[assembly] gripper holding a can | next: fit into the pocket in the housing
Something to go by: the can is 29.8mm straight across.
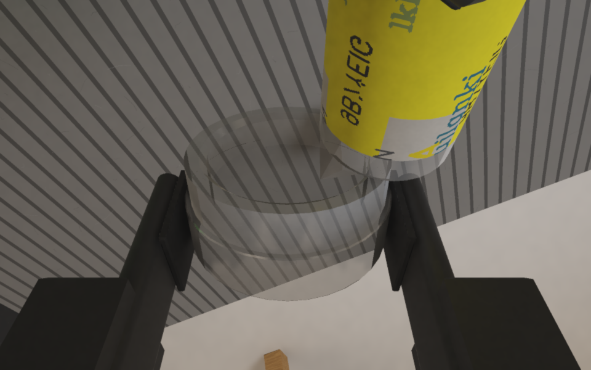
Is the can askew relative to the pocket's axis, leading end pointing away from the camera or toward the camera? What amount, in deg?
away, 19 deg

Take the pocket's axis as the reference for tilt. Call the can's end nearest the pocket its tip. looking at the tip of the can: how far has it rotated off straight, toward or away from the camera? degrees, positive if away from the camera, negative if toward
+19°

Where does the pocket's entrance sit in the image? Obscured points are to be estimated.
[288, 148]

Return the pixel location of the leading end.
[382, 134]

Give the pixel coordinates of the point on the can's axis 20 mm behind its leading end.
[402, 61]

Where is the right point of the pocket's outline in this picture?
[370, 153]

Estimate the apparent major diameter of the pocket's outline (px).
165 px

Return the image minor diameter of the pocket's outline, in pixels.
84 px

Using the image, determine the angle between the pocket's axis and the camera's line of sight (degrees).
60 deg

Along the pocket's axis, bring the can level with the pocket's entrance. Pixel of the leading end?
[380, 152]

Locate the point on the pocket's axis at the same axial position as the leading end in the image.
[288, 131]
